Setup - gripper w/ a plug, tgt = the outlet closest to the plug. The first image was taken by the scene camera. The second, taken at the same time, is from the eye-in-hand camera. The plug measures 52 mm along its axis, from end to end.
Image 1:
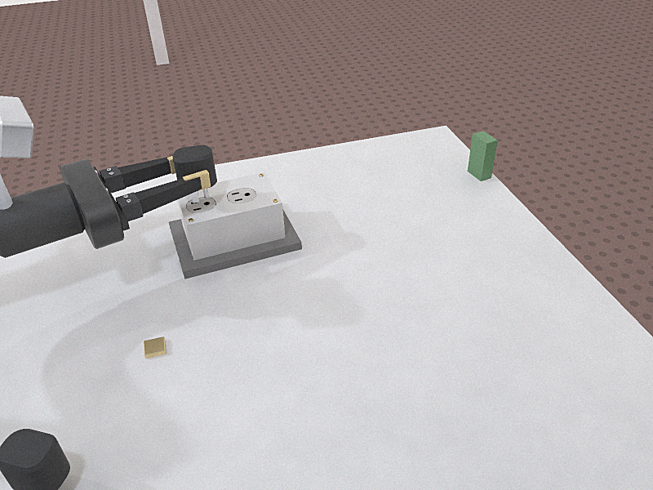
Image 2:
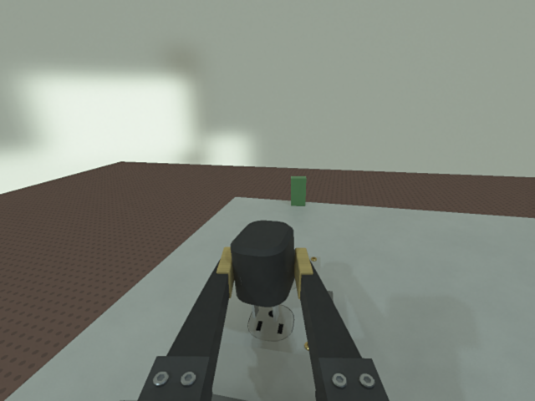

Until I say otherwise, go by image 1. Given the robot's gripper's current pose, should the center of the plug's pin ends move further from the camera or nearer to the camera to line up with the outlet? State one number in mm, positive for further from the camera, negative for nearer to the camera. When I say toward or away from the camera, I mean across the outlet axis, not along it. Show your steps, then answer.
Image 1: leading end at (201, 198), outlet at (201, 204)
Image 2: leading end at (268, 310), outlet at (271, 320)
Let g be the gap along the axis, d the offset away from image 1's camera, and s the offset to the right in image 1
s ≈ 1.1 mm
In image 1 it looks 6.3 mm out along the axis: 0.83 g + 0.55 d = 6.3
In image 2 it looks -1.4 mm across the axis (right is positive): -0.96 d + 0.29 s = -1.4
Solving: g = 6.4 mm, d = 1.8 mm
Answer: -1.8
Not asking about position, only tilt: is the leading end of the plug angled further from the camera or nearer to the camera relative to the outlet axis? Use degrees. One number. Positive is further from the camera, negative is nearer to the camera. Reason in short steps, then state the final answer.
Leading end at (201, 198)
50 mm back along its center line: (192, 154)
If it were straight, that would be at (192, 155)
The difference has a component of 1.1 px further from the camera
At about 0.51 px/mm, that's 1.1 / 0.51 = 2.2 mm
Its tail end leans asin(2.2 / 50) = 3° that way, so its leading end points nearer to the camera
Answer: -3
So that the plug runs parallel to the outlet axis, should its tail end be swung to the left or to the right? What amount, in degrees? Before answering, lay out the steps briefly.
Leading end at (201, 198)
50 mm back along its center line: (192, 154)
If it were straight, that would be at (192, 155)
The difference has a component of 0.2 px to the left
At about 1.06 px/mm, that's 0.2 / 1.06 = 0.2 mm
Its tail end leans asin(0.2 / 50) = 0° that way
Answer: 0°
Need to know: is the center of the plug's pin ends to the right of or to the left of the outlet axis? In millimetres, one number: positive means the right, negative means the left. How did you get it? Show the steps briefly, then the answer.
Leading end at (201, 198), outlet at (201, 204)
Gap along the axis ≈ 6.4 mm
Pushed straight in, it lands at (202, 203)
Its miss has a component of 1.1 px to the right
Scale that way ≈ 1.0 px/mm
Offset = 1.1 / 1.0 = 1.1 mm
Answer: 1.1
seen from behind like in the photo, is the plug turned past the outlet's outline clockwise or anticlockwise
clockwise
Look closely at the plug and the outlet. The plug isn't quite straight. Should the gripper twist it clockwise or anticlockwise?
anticlockwise
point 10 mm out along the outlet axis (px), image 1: (199, 196)
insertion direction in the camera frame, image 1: [0.03, 0.78, 0.62]
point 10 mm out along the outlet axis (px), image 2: (271, 307)
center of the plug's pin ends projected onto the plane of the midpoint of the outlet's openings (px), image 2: (269, 318)
